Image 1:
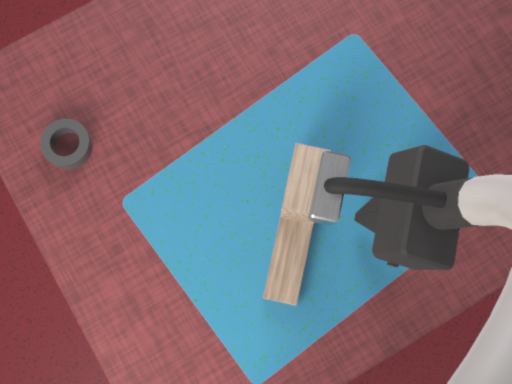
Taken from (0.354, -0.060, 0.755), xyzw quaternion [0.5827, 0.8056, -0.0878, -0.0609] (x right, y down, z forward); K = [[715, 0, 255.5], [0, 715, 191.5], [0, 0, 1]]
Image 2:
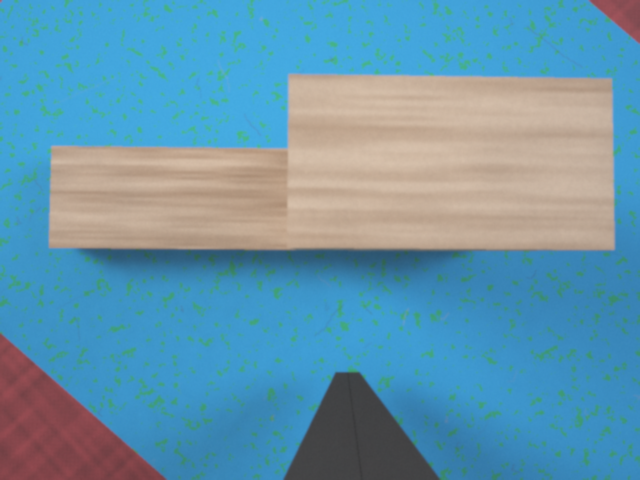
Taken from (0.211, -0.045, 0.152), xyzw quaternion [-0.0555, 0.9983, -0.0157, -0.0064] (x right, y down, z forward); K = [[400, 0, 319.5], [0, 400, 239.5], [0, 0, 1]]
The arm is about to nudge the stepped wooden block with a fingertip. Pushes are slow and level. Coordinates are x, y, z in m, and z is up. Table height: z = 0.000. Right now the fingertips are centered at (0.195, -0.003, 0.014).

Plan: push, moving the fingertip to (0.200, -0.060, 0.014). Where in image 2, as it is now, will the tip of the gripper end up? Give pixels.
(350, 213)

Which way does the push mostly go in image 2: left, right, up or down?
up

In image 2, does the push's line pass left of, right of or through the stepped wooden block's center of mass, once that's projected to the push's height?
Through it

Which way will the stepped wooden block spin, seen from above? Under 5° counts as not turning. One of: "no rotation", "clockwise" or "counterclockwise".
no rotation
